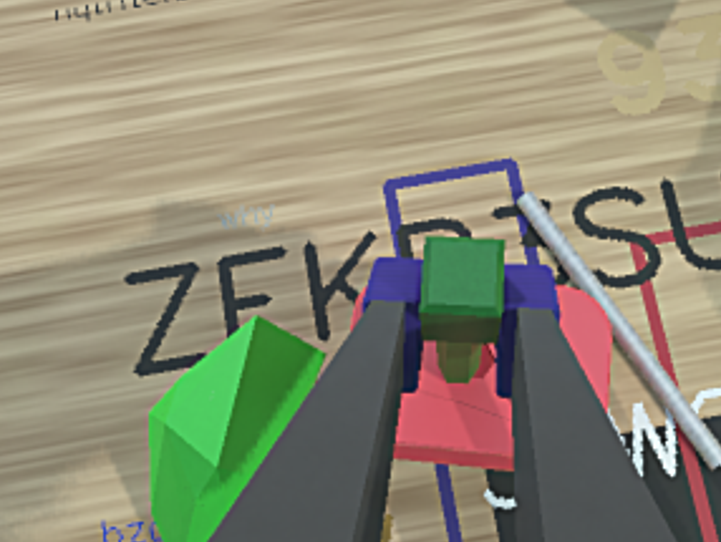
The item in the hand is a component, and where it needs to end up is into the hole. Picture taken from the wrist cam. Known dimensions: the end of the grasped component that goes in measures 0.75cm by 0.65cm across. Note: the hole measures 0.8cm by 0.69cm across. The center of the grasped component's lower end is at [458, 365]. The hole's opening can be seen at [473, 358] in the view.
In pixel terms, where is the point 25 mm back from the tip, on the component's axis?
[460, 329]
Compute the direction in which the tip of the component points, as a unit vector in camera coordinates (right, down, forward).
[0.00, 0.27, 0.96]
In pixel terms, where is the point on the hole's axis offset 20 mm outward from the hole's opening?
[476, 329]
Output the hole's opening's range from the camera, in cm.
18.1 cm
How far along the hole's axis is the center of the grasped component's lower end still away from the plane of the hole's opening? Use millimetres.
Can't tell exactly from nearly end-on: roughly 0 to 16 mm. A side view would help.
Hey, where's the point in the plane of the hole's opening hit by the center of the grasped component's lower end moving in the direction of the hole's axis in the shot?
[458, 365]
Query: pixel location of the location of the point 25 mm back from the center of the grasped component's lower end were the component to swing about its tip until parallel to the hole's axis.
[460, 329]
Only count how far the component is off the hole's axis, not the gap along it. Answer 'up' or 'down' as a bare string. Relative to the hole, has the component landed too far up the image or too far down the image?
down
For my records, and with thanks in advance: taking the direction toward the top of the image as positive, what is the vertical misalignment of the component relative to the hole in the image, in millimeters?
-1.3 mm
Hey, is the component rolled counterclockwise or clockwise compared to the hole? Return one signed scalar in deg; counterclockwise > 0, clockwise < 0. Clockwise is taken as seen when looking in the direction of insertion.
3
